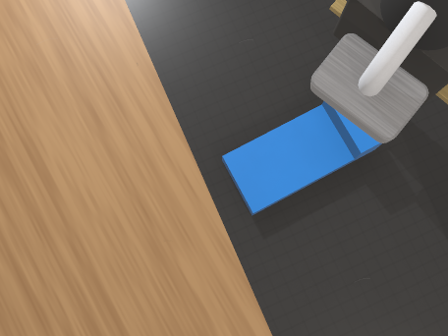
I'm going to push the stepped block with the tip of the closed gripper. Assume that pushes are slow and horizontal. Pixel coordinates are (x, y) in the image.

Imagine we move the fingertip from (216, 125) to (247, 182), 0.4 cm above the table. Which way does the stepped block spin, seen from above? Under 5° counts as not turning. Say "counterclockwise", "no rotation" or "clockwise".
counterclockwise
